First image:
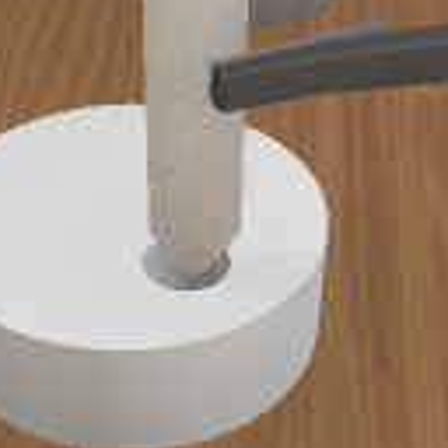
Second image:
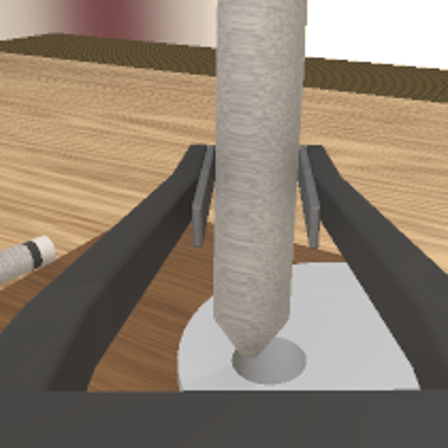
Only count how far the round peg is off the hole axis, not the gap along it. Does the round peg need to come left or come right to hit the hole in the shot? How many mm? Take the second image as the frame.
Right, 5.8 mm

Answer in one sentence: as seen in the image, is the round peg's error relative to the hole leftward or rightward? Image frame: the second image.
Its error is leftward.

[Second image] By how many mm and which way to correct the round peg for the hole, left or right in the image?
5.8 mm right
